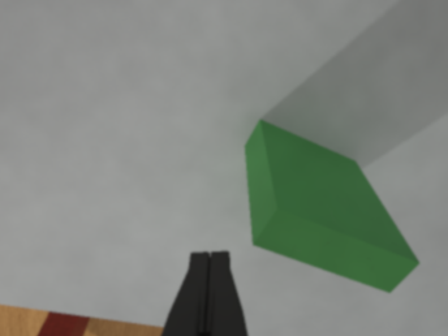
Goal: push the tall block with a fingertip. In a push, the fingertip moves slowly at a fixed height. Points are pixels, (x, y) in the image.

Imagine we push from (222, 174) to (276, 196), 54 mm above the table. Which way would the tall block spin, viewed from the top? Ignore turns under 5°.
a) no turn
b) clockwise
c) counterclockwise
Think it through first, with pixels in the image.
In the image, it goes mostly right.
The center of mass is at (315, 193). Projected to the push's height, it's at (323, 214).
The push's line passes through the center of mass.
Pushing right, through the center of mass, slides it with almost no turn.
Answer: a
